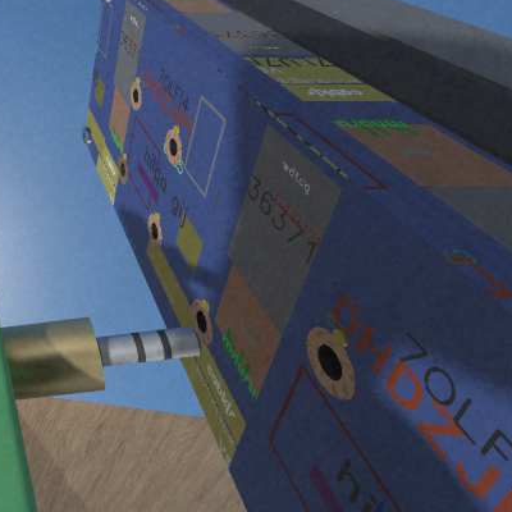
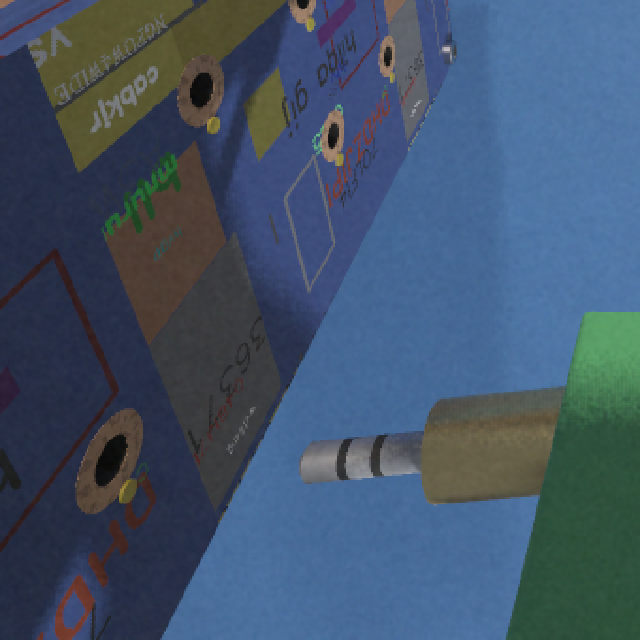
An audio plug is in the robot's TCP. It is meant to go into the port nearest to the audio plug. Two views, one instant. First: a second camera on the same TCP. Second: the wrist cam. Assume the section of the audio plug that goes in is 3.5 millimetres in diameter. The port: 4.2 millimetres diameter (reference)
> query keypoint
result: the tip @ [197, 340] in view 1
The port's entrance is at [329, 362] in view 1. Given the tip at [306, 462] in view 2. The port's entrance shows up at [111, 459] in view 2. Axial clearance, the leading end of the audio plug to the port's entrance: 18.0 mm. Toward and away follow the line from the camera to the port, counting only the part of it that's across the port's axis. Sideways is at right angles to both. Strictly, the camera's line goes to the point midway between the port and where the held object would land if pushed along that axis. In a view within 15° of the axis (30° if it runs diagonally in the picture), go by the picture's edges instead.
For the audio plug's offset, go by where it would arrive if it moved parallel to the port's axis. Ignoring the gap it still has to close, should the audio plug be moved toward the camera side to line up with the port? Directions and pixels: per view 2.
Yes
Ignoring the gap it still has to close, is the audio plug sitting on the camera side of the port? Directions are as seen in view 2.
No
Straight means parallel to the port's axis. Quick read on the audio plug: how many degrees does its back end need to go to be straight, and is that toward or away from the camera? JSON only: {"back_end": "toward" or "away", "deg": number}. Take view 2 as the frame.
{"back_end": "away", "deg": 9}
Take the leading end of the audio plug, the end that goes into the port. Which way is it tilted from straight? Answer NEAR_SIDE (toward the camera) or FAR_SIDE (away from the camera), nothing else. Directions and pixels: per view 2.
FAR_SIDE
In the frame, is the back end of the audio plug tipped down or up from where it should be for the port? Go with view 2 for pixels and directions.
up
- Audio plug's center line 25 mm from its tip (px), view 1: [17, 361]
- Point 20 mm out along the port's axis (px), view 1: [184, 361]
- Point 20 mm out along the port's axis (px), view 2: [315, 461]
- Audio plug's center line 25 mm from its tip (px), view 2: [547, 439]
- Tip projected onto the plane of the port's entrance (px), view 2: [127, 461]
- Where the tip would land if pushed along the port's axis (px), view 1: [328, 341]
